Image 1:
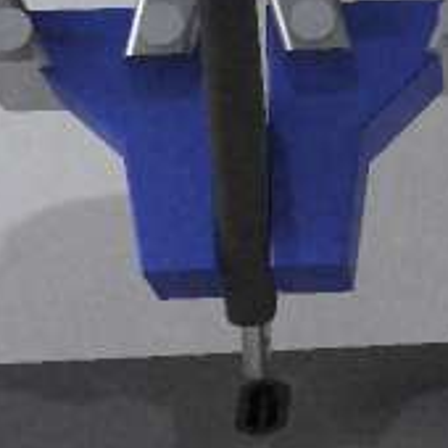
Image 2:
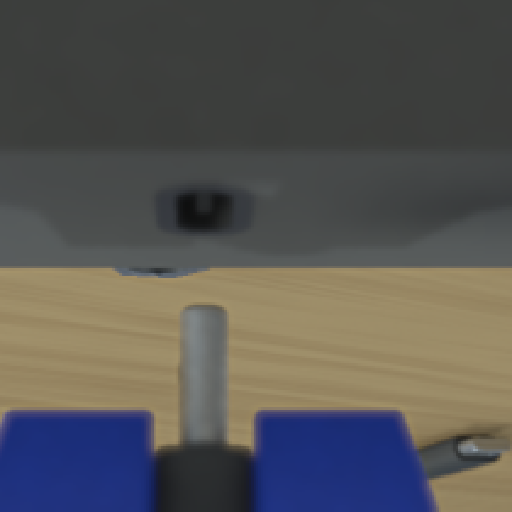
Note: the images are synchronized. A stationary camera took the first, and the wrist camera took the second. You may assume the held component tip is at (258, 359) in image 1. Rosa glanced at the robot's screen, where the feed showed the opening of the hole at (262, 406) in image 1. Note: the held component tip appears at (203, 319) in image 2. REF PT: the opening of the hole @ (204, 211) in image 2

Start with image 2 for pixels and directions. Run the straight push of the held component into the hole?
Yes. It's lined up and straight, so guide it straight in.
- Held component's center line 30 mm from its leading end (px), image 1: (236, 103)
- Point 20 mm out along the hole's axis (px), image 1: (248, 242)
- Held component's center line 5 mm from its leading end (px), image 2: (203, 415)
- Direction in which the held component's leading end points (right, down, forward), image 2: [0.00, -0.89, 0.46]
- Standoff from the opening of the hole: 5.9 mm
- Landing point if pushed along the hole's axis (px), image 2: (204, 211)
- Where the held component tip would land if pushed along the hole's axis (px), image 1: (262, 407)
